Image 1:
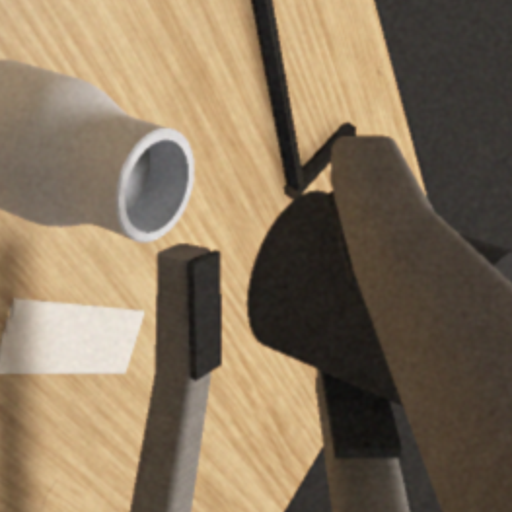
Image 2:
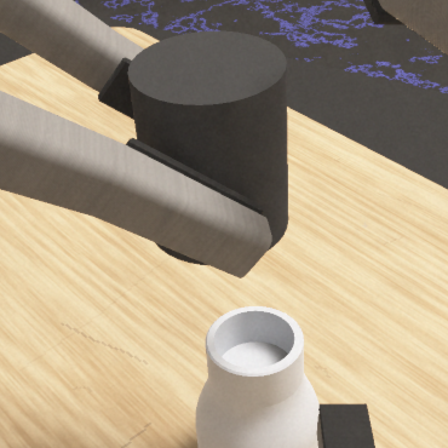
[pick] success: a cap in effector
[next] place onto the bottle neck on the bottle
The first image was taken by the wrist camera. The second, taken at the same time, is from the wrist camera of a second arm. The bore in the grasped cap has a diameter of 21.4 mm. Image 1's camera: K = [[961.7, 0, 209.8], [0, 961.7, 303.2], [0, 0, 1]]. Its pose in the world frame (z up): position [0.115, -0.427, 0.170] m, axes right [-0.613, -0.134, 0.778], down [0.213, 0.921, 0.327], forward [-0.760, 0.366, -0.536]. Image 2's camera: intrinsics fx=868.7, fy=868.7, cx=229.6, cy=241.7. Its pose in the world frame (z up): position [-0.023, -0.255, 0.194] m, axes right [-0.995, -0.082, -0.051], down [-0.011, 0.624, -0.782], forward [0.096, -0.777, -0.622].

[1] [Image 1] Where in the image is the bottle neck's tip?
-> (158, 186)

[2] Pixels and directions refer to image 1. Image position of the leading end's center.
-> (295, 269)

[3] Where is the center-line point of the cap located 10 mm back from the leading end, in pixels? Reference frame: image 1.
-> (351, 290)

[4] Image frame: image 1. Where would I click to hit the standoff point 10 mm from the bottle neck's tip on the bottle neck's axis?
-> (202, 202)

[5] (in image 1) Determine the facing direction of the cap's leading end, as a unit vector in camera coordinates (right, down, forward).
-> [-0.78, -0.33, 0.54]

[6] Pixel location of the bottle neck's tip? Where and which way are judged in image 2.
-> (254, 338)

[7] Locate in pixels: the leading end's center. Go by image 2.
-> (218, 221)

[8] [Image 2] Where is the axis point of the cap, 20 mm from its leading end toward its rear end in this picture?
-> (211, 126)

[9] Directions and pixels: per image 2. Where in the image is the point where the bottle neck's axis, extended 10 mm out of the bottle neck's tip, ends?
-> (252, 302)

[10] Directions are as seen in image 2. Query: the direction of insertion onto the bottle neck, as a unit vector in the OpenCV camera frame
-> [0.05, 0.78, 0.62]

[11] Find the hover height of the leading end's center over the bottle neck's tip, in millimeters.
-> 32.9 mm

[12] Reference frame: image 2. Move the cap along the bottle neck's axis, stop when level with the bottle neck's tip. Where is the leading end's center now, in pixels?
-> (228, 350)

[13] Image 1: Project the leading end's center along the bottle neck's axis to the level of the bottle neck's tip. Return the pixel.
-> (136, 210)

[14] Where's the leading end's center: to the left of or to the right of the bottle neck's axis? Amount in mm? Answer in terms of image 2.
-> Left, 5.5 mm

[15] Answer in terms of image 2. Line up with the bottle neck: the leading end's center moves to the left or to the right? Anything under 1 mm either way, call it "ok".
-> Right

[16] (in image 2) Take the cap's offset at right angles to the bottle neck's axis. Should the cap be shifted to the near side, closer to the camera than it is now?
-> No

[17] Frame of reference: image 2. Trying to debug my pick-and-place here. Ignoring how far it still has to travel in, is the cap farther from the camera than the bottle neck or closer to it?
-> Closer

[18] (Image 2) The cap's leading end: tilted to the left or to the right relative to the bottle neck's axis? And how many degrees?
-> 0°
